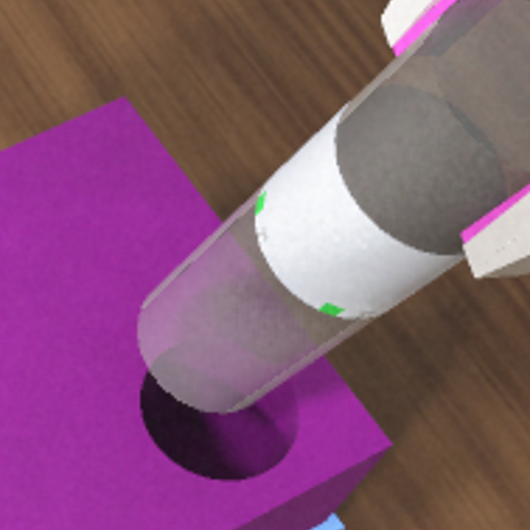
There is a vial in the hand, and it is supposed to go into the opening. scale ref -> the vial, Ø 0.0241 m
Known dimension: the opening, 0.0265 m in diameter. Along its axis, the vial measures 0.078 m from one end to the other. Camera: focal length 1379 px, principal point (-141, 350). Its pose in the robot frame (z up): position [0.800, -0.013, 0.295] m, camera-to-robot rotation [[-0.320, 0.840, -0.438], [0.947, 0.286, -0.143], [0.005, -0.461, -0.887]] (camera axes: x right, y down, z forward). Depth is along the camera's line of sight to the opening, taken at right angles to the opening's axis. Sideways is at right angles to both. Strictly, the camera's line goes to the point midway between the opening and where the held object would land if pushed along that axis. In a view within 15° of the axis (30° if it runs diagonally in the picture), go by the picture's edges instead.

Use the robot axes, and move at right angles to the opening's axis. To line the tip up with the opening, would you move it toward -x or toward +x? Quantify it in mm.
+x, 4.3 mm
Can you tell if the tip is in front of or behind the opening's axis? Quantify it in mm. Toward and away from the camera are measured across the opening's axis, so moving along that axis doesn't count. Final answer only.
behind, 3.0 mm
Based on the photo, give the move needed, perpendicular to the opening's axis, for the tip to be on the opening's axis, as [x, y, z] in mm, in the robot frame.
[4.3, 6.1, 0.0]
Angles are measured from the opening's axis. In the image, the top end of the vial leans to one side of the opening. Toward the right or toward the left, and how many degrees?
Toward the right, 14°
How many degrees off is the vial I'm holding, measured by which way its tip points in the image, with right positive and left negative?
-14°
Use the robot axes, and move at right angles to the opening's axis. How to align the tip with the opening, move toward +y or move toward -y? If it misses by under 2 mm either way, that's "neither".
+y
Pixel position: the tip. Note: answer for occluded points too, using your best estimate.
(203, 345)
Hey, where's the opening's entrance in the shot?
(219, 407)
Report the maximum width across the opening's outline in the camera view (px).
163 px
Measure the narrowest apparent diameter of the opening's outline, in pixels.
138 px
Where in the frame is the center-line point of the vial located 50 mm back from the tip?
(383, 199)
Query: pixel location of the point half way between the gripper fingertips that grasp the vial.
(449, 142)
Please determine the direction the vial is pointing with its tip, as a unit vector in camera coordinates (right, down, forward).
[-0.24, 0.38, 0.89]
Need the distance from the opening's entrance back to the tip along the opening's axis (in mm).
10.8 mm
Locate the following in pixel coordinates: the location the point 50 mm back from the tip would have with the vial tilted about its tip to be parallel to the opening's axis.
(290, 166)
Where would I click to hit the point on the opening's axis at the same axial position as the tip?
(235, 378)
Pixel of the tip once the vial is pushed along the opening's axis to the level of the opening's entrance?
(189, 374)
